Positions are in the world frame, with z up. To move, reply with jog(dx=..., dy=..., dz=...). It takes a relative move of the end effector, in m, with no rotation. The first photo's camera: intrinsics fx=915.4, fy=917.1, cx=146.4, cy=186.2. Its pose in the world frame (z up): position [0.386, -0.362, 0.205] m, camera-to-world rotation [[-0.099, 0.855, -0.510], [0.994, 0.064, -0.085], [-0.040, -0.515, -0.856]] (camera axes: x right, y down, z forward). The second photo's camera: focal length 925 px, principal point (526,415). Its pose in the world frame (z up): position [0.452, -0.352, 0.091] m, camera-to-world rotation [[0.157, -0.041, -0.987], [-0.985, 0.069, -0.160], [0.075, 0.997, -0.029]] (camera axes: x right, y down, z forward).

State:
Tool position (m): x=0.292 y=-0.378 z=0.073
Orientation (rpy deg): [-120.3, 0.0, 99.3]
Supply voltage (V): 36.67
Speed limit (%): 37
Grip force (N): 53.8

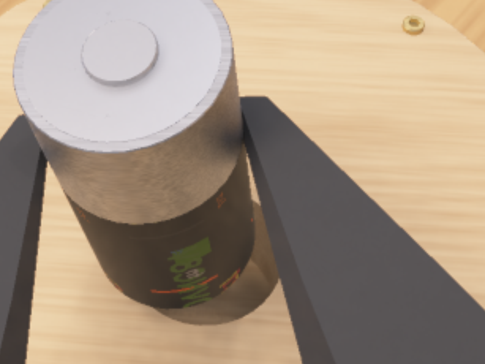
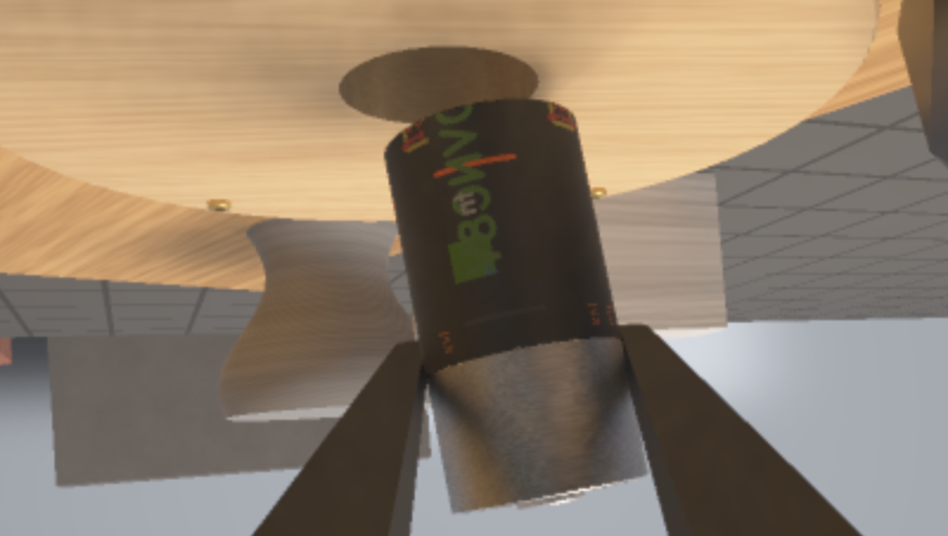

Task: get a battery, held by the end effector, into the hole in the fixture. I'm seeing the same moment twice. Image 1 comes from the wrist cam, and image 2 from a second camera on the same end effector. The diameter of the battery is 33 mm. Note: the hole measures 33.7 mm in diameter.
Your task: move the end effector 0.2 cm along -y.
jog(dx=0.000, dy=-0.002, dz=0.000)
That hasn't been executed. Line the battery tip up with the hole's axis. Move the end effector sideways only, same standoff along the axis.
jog(dx=-0.001, dy=0.006, dz=0.000)
